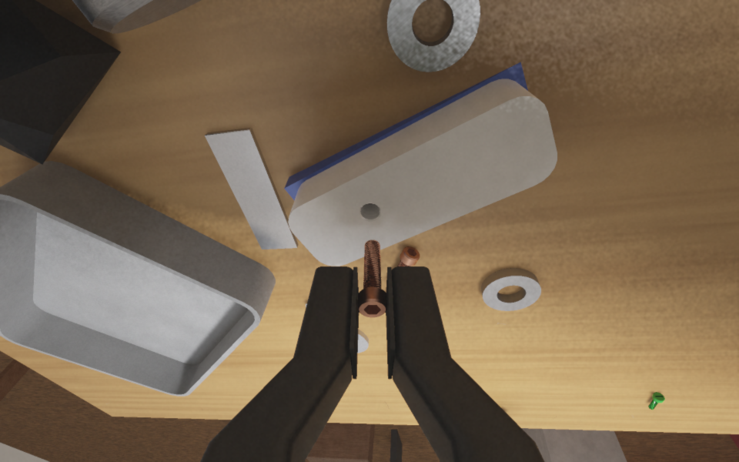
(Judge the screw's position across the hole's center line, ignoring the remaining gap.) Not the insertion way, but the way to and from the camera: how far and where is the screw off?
7.3 mm too far from the camera

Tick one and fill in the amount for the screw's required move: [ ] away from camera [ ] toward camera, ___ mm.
Toward camera, 7.3 mm

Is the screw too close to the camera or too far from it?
Too far

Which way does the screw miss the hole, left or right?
right

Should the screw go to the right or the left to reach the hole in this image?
The left

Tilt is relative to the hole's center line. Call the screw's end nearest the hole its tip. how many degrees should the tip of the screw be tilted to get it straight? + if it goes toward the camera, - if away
-2°

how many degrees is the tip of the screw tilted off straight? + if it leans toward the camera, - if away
+2°

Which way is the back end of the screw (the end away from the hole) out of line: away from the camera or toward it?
Away from the camera
